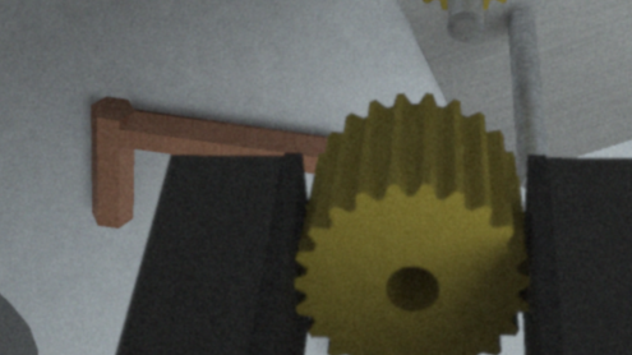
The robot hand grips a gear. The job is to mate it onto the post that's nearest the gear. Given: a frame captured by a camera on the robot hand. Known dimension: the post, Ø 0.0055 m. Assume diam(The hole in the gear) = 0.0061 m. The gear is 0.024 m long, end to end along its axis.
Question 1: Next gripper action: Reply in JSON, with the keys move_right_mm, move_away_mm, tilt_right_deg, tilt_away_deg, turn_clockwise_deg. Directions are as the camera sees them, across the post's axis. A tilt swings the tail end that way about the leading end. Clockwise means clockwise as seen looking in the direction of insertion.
{"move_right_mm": 6.4, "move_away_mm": -5.6, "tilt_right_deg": 0, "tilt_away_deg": 10, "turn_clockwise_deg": 0}
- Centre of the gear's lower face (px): (416, 186)
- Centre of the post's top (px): (465, 30)
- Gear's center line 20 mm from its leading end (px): (413, 269)
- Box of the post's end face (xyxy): [453, 19, 478, 40]
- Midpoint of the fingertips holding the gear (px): (416, 212)
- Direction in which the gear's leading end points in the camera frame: [-0.01, -0.45, 0.90]
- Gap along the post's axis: 30.4 mm
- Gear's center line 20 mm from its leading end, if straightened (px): (412, 292)
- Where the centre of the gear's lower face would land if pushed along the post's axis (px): (422, 61)
